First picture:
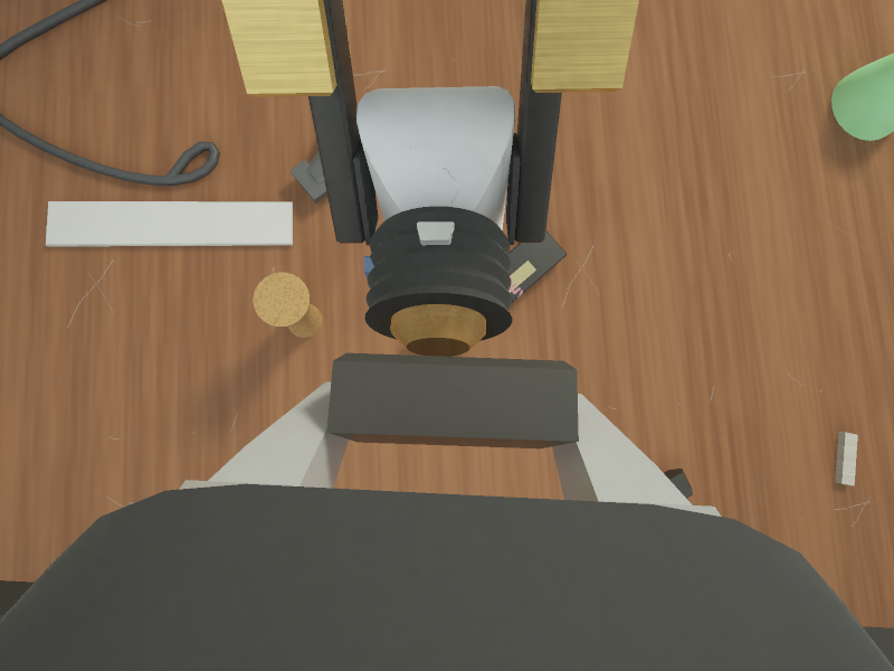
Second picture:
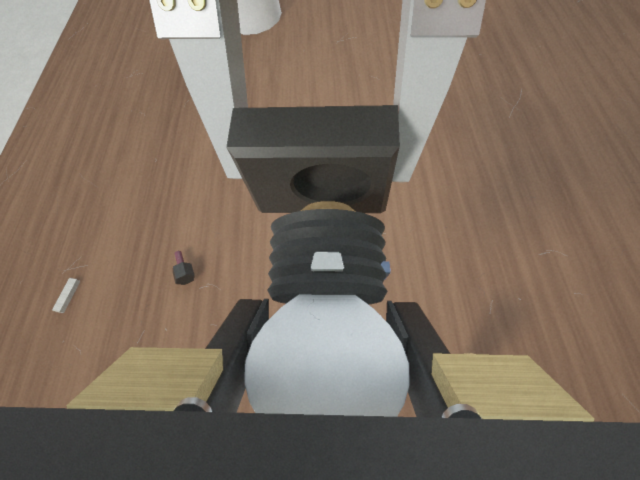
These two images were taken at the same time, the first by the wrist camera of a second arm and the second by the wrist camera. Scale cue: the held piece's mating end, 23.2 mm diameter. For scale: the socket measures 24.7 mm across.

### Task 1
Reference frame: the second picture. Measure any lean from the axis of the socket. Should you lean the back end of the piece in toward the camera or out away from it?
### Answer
toward
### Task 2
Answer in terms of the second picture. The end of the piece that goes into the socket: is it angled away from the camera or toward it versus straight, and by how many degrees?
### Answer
Toward the camera, 5°
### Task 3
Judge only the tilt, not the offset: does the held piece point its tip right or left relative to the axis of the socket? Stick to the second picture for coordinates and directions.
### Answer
Left
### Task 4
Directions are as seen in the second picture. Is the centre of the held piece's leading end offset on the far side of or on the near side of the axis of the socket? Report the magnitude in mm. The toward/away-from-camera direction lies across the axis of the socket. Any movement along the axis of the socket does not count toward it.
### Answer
3.9 mm to the far side
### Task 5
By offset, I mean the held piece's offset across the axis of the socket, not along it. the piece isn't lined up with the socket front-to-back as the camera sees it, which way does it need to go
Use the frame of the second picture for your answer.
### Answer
forward, toward the camera
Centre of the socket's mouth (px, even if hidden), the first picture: (431, 370)
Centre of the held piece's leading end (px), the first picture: (438, 347)
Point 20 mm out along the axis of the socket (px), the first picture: (435, 288)
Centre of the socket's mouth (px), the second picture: (331, 187)
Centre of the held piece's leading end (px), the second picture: (327, 210)
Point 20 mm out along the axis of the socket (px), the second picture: (329, 246)
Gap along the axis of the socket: 6.3 mm
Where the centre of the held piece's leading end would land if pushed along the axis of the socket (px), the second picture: (328, 193)
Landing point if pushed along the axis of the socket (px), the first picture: (437, 373)
